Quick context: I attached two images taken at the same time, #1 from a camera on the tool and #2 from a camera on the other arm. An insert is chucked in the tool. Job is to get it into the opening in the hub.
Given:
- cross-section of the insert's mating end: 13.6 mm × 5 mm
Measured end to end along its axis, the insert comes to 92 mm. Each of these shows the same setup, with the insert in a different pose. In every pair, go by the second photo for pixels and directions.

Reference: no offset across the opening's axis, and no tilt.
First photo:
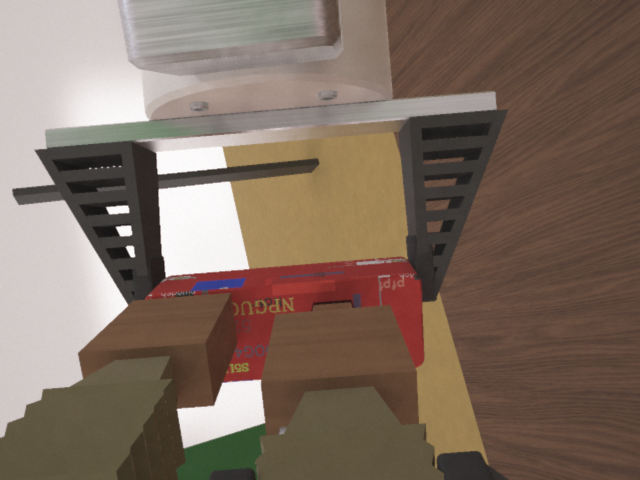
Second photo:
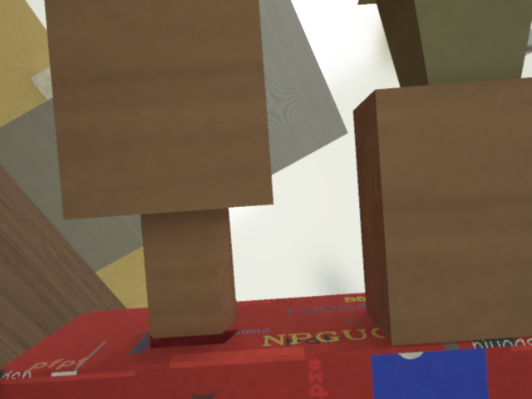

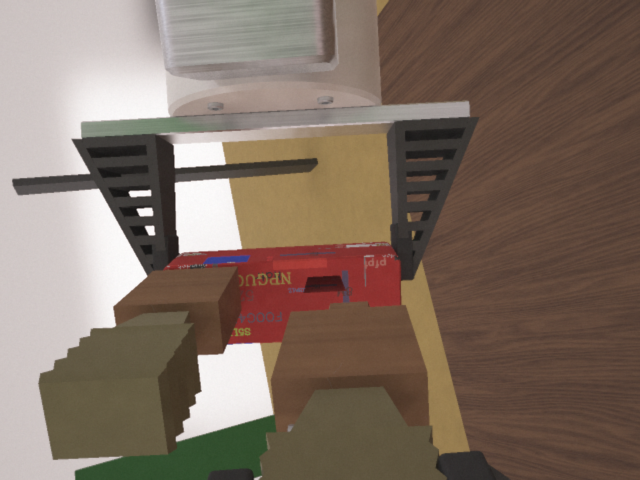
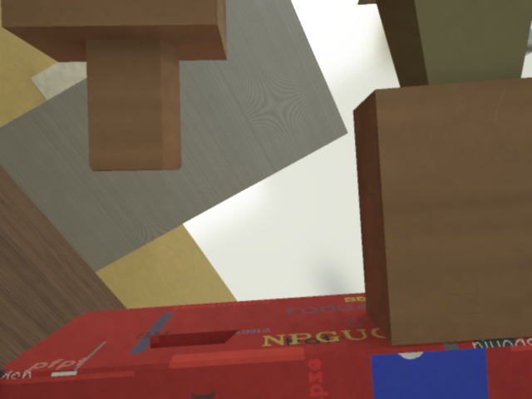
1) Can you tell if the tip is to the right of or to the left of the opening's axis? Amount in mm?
6.5 mm left
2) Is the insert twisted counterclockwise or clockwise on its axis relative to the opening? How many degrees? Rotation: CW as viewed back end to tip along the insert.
1.7 deg counterclockwise
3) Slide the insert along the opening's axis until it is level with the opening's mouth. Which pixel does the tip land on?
(146, 342)
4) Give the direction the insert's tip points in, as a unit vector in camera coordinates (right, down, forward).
[0.02, 1.00, 0.03]
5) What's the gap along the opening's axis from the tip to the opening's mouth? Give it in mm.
25.5 mm

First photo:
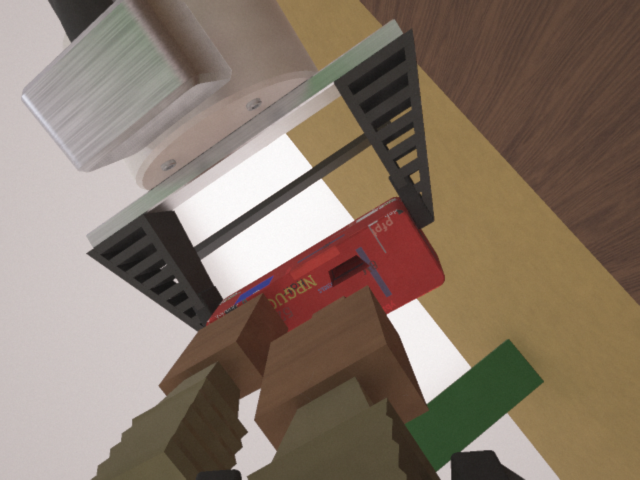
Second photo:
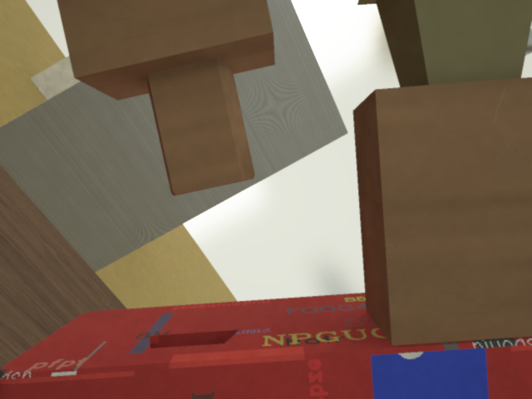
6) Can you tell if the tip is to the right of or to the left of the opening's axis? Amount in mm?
4.7 mm right
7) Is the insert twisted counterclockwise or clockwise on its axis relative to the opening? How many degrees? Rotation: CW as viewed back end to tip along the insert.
1.1 deg clockwise
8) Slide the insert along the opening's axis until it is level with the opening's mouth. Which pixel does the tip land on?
(222, 332)
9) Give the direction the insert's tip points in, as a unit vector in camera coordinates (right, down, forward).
[0.21, 0.98, 0.03]
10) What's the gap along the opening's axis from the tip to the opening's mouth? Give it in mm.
22.1 mm

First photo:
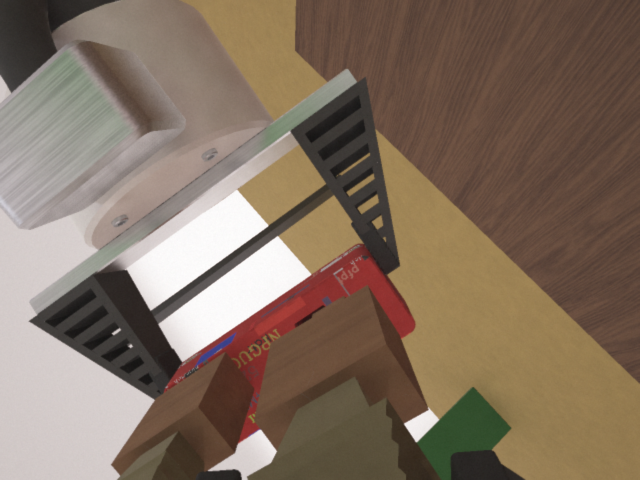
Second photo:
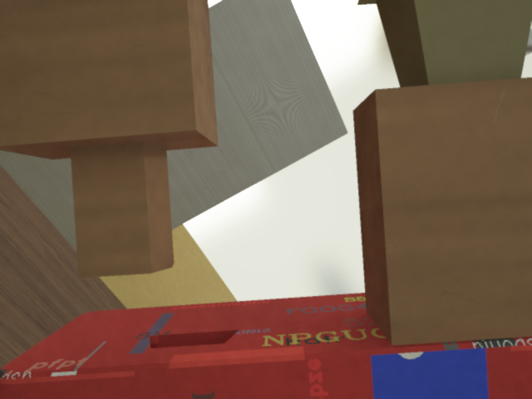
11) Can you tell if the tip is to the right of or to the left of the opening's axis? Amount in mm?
8.8 mm left
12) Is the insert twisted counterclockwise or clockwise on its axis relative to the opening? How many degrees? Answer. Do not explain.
2.8 deg clockwise
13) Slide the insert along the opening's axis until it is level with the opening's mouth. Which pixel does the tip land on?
(128, 348)
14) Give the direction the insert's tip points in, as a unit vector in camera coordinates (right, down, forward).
[0.07, 1.00, -0.01]
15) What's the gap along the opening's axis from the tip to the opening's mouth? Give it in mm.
10.9 mm

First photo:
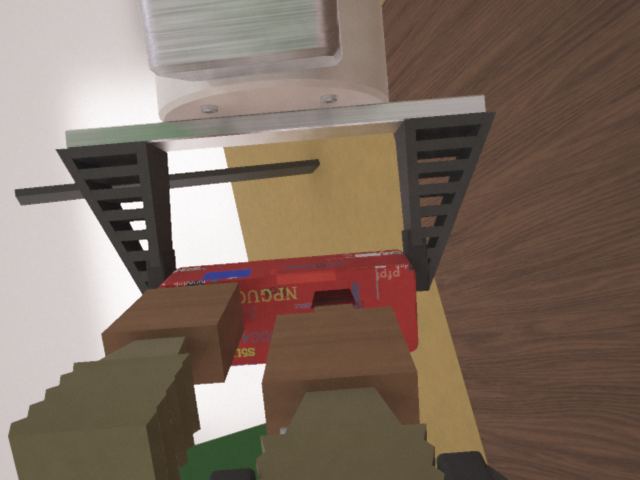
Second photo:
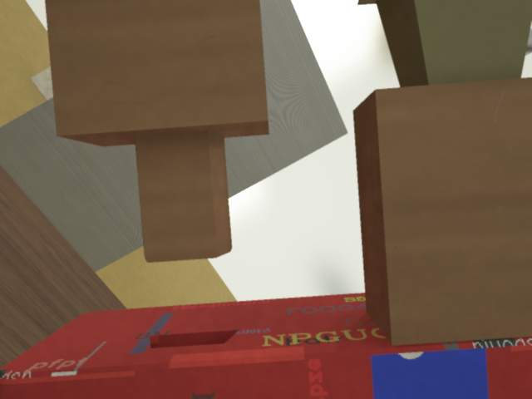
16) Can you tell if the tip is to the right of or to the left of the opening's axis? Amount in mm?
0.0 mm
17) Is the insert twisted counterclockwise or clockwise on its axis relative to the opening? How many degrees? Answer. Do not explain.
0.0 deg
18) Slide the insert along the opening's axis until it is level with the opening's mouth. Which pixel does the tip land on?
(191, 339)
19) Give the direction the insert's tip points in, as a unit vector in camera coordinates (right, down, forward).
[0.07, 1.00, 0.03]
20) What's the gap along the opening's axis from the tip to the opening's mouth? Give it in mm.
12.1 mm
